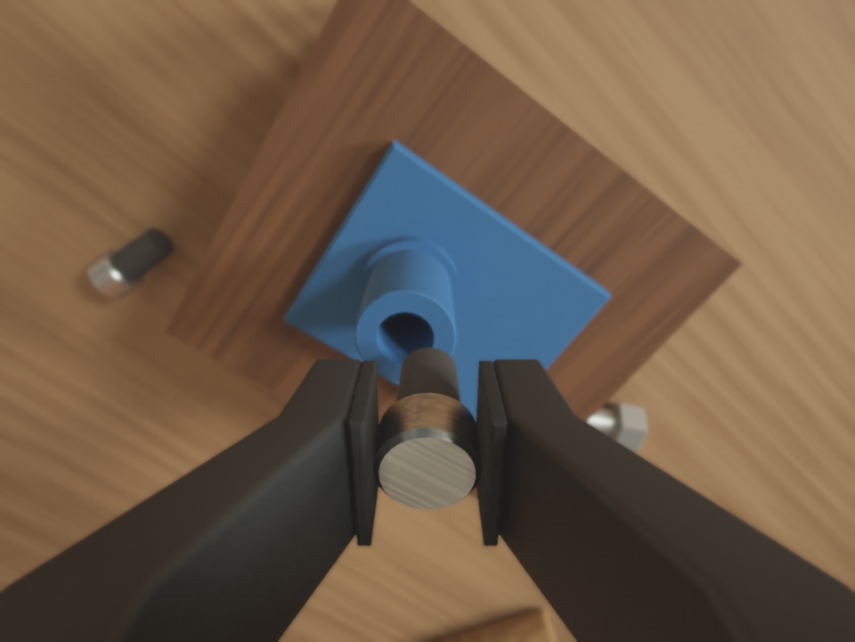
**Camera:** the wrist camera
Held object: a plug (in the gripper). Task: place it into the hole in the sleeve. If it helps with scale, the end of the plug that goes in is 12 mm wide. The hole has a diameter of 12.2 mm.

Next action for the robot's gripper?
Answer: Swing the plug's back end 3.0 degrees closer to the camera, pivoting on its tip. Shift the plug 0.005 m left and 0.004 m closer to the camera. Then push it straight in.
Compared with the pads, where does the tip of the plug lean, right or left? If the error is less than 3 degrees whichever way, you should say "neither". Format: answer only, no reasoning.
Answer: neither
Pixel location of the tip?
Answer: (428, 371)
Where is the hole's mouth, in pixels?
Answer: (405, 338)
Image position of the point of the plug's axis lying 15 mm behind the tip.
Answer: (428, 418)
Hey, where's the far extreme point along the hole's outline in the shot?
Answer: (404, 364)
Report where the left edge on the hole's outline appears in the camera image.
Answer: (376, 337)
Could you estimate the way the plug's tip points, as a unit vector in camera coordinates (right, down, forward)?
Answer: [0.01, -0.47, 0.88]
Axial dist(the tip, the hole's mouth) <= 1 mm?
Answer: No
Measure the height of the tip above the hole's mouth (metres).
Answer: 0.007
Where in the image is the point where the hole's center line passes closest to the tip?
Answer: (404, 353)
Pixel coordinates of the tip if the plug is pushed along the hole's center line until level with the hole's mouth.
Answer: (428, 355)
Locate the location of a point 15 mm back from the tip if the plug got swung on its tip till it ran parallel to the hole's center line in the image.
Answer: (429, 415)
